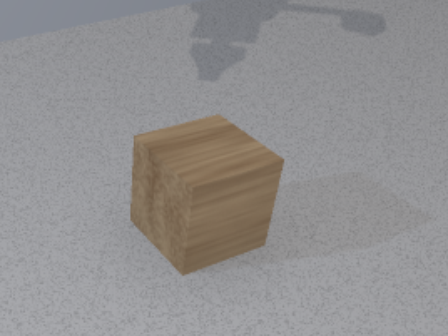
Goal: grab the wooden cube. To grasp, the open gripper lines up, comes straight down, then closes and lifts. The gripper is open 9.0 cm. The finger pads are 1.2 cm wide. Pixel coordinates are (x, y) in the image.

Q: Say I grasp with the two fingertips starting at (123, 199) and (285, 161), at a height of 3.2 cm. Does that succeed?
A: Yes
